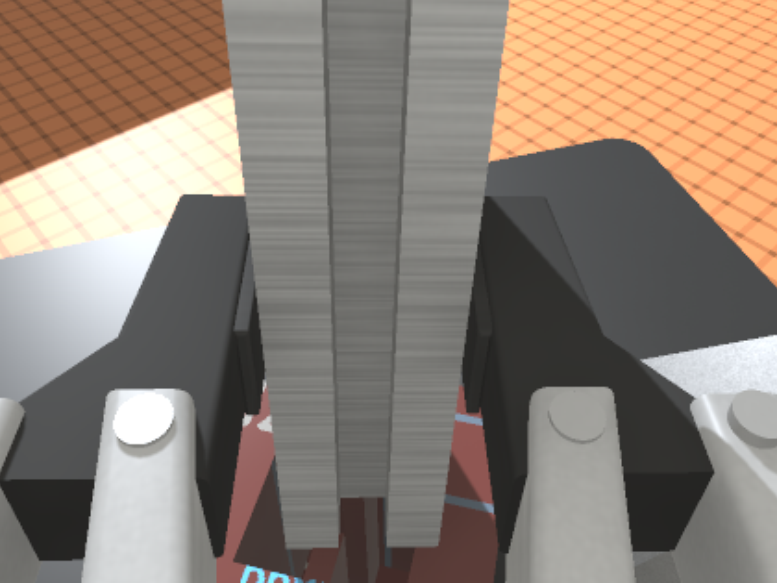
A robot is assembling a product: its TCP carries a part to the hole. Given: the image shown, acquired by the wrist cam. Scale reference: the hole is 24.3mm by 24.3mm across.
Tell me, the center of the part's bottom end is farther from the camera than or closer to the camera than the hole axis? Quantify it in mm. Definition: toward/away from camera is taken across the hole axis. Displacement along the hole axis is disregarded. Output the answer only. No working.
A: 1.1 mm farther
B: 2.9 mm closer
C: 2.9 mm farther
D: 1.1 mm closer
C
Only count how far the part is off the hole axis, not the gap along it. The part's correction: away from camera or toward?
Toward the camera.
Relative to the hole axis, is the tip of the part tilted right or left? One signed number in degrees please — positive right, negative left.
-2
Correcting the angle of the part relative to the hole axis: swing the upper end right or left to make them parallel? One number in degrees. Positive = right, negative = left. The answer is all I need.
-2
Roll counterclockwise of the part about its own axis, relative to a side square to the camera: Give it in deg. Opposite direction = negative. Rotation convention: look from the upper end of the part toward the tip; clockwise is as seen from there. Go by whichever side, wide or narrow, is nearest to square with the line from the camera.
0
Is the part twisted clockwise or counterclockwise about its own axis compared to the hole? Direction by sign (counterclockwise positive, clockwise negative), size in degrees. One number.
15
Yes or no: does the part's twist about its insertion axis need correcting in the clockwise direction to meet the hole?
Yes
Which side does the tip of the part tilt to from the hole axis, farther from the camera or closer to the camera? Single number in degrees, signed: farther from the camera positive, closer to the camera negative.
1
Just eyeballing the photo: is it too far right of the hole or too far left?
It's too far right.
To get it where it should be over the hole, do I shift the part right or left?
left
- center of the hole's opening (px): (341, 499)
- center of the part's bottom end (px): (363, 475)
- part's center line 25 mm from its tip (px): (363, 374)
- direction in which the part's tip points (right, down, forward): [-0.03, 0.79, 0.61]
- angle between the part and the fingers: 90 deg
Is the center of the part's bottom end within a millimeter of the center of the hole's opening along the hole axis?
yes
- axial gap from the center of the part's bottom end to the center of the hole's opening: 0.6 mm
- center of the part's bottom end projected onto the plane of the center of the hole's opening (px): (363, 478)
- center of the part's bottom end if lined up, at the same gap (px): (341, 496)
